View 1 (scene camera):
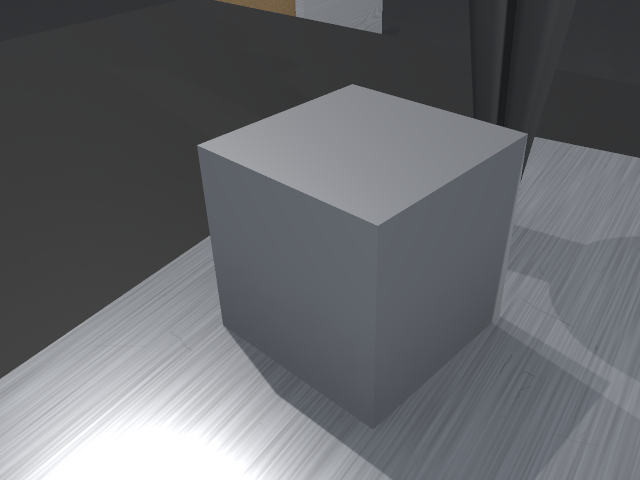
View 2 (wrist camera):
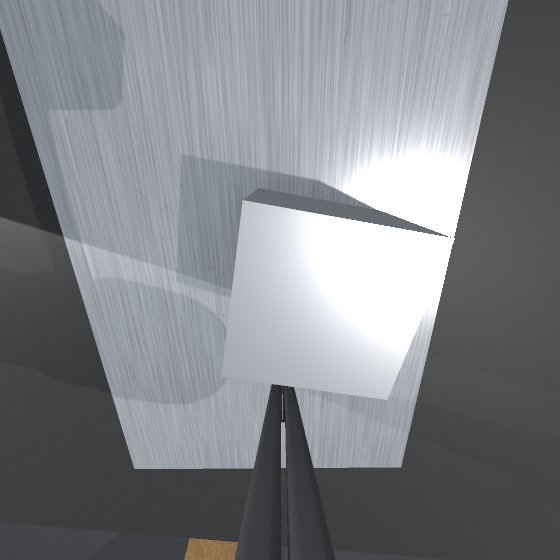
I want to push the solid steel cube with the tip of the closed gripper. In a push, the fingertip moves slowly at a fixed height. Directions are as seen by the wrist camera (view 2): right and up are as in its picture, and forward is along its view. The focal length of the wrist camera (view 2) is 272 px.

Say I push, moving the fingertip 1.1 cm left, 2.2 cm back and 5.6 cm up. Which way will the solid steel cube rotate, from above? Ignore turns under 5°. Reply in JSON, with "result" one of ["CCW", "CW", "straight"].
{"result": "CW"}
